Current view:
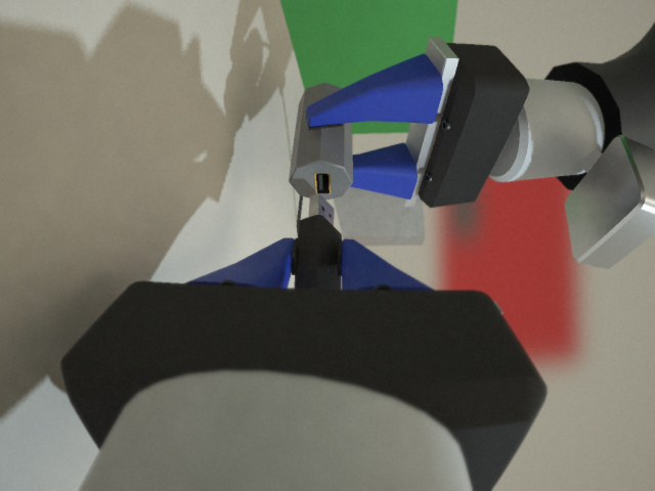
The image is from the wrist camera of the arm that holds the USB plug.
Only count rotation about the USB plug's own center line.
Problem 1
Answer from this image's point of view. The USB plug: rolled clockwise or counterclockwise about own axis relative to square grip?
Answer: Counterclockwise
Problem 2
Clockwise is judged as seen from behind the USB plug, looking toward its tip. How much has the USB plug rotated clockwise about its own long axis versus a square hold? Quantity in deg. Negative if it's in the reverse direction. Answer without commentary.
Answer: -29
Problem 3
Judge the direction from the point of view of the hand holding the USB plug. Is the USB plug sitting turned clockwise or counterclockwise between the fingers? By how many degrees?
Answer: 29 degrees counterclockwise
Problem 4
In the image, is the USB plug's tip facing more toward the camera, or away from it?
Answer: Away
